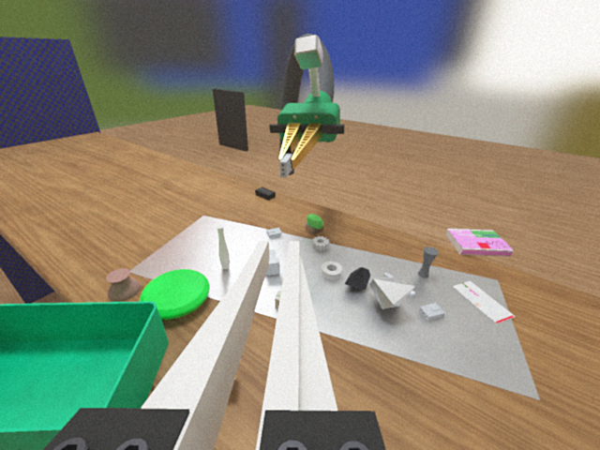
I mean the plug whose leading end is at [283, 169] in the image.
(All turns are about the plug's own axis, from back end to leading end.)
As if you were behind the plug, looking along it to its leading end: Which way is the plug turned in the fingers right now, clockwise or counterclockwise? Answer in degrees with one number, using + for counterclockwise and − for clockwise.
4
